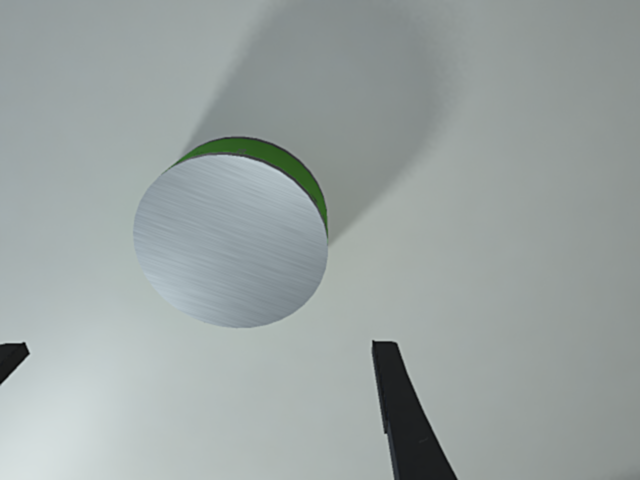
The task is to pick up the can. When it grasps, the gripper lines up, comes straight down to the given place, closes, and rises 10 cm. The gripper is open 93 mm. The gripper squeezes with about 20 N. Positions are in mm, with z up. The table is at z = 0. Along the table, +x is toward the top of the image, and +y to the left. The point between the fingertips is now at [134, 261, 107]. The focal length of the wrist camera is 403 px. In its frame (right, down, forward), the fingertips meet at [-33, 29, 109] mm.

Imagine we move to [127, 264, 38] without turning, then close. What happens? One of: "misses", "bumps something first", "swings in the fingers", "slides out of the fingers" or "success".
misses

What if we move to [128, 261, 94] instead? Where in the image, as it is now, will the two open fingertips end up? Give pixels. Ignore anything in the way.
[61, 332] and [366, 330]

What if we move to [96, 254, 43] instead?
[162, 316] and [367, 315]

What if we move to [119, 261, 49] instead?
[130, 279] and [354, 277]
